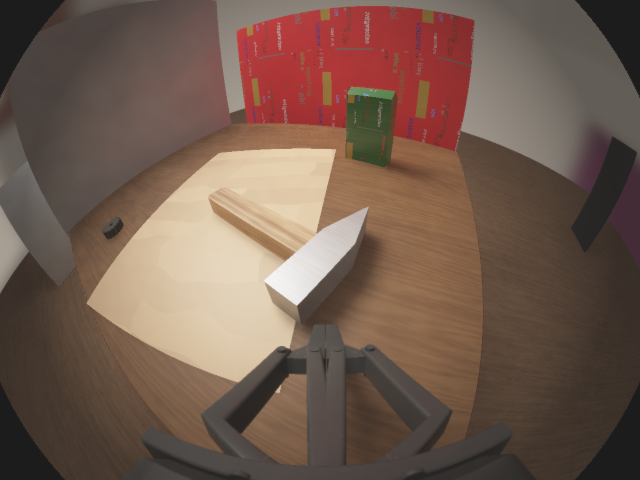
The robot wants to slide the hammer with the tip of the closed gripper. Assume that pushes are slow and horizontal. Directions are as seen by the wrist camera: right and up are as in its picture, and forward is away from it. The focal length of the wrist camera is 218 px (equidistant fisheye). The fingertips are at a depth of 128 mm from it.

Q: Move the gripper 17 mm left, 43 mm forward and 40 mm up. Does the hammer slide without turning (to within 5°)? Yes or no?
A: No

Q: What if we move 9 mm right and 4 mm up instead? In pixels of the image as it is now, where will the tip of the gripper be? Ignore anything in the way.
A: [339, 324]

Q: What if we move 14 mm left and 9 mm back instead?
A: [301, 337]

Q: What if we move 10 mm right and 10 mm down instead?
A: [341, 344]
